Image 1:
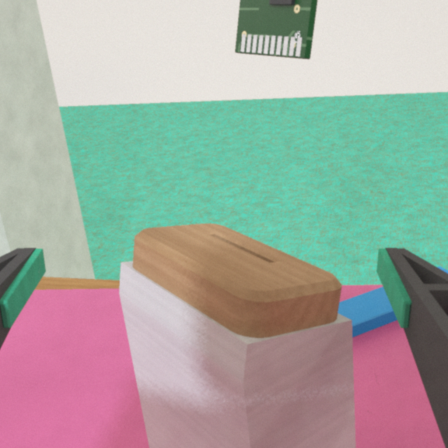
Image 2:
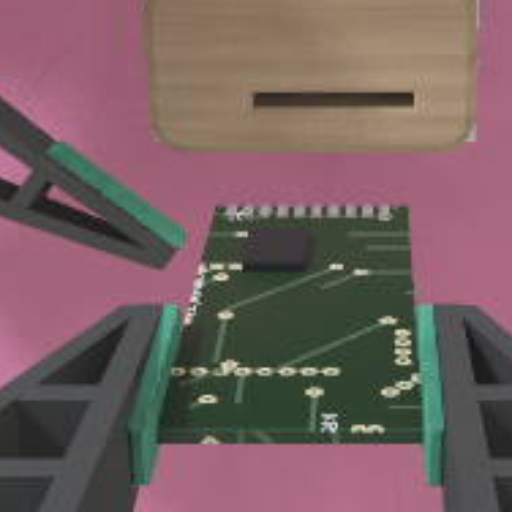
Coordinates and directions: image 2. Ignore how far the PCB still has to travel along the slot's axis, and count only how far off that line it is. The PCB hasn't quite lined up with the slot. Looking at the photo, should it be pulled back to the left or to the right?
It should be pulled back to the right.

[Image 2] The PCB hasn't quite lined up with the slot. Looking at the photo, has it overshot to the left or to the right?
It has overshot to the left.

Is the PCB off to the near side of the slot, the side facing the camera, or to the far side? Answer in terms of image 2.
far

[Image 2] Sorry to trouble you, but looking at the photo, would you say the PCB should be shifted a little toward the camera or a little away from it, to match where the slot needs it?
toward

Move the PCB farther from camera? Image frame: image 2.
No
